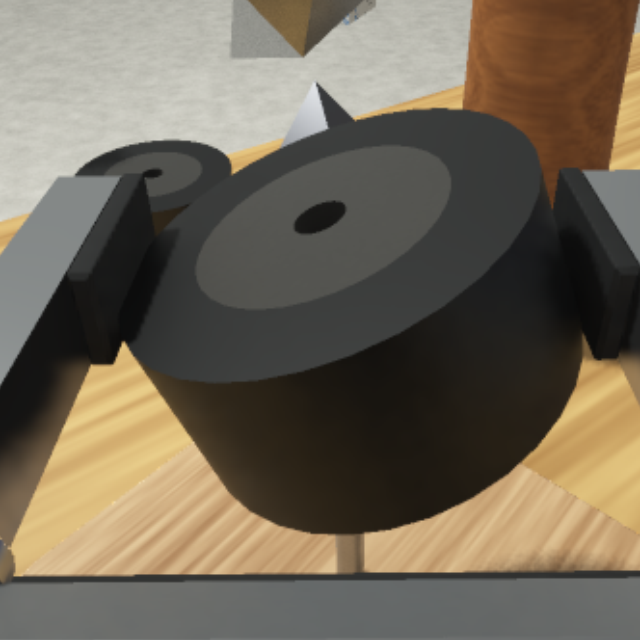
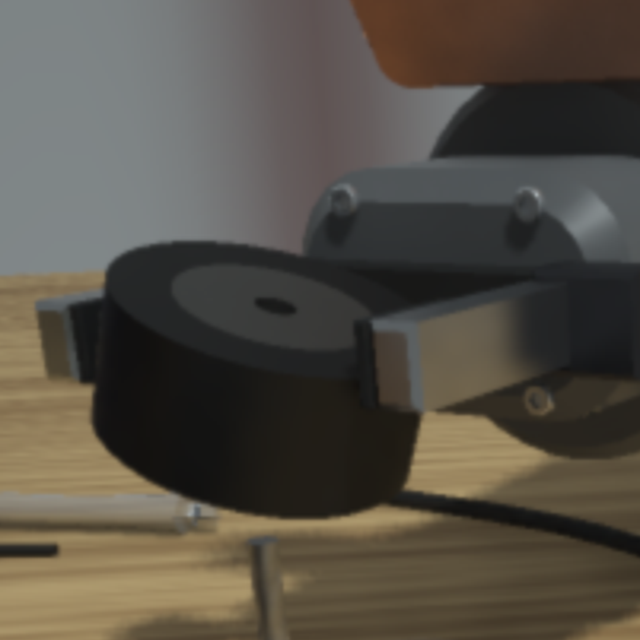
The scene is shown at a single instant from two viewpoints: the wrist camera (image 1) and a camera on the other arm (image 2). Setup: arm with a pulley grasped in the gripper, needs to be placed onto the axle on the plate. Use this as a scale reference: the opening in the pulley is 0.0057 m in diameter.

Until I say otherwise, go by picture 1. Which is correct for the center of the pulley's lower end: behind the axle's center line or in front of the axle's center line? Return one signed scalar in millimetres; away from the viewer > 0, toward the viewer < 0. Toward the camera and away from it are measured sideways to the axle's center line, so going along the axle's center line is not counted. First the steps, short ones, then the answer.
Picture 1: leading end at (386,361), axle at (347,399)
Picture 2: leading end at (253,445), axle at (262,540)
Let g be the gap along the axis, d the offset away from picture 1's camera, and s the offset to the right in picture 1
s ≈ 4.7 mm
In picture 1 it looks 4.1 mm out along the axis: 0.69 g + 0.72 d - 0.03 s = 4.1
In picture 2 it looks 13.3 mm out along the axis: 0.97 g - 0.19 d + 0.18 s = 13.3
Solving: g = 11.8 mm, d = -5.4 mm
Answer: -5.4
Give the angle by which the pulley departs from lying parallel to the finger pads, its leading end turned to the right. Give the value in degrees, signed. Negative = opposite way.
20
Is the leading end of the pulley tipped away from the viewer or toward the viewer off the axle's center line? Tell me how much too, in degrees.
0°
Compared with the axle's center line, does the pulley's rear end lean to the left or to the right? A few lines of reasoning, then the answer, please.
Leading end at (386,361)
20 mm back along its center line: (321,221)
If it were straight, that would be at (389,212)
The difference has a component of 68.0 px to the left
At about 9.99 px/mm, that's 68.0 / 9.99 = 6.8 mm
Its rear end leans asin(6.8 / 20) = 20° that way, so its leading end points to the right
Answer: left
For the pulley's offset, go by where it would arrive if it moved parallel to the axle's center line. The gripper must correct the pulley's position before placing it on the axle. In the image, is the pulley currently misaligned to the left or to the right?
To the right
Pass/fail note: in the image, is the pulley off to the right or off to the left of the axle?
Off to the right
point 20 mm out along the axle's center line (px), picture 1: (345,275)
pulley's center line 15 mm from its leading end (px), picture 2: (269,344)
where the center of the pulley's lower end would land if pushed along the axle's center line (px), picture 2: (262,527)
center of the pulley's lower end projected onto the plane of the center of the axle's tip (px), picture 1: (384,433)
